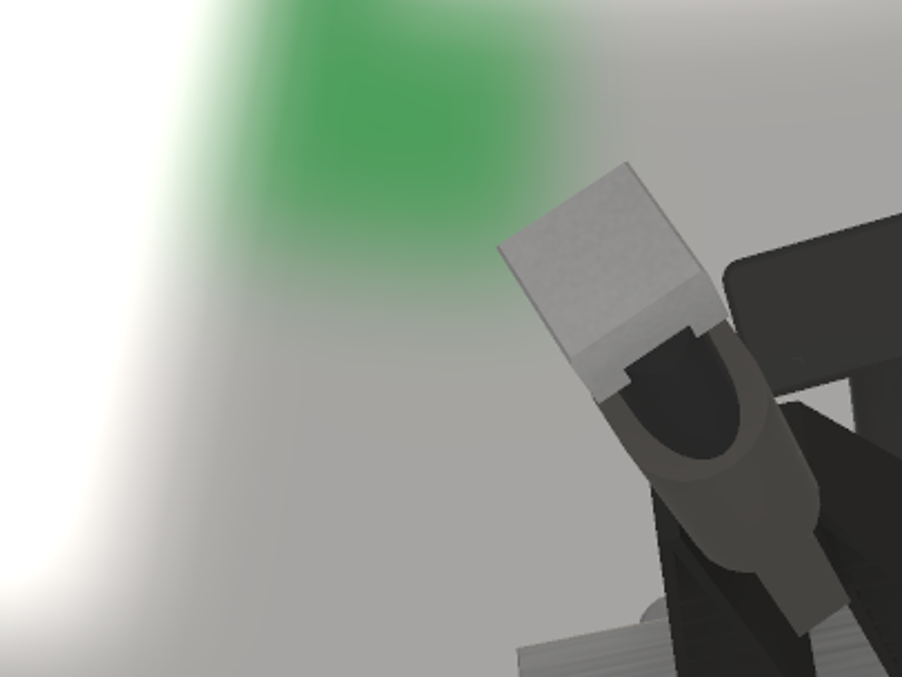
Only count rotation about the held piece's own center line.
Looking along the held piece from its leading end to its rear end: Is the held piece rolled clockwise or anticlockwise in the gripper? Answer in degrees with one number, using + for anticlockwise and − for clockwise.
24

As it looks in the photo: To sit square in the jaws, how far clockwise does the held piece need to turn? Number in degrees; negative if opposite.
24
